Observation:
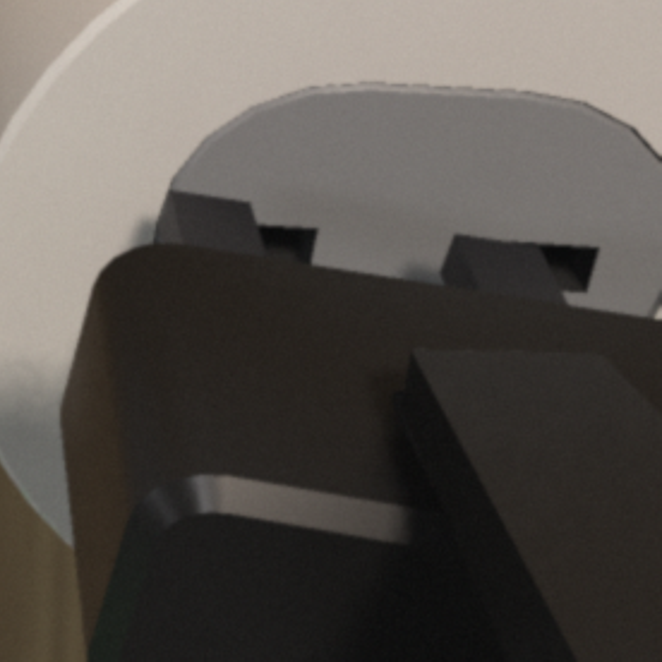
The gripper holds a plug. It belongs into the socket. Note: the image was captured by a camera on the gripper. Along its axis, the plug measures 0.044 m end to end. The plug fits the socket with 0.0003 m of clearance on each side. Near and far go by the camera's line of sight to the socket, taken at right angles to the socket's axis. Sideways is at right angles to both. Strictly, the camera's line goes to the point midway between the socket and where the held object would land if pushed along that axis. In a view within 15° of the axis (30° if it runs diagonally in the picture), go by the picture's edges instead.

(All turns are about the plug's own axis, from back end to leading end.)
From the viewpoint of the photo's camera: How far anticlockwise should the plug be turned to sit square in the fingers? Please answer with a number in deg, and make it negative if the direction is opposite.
+8
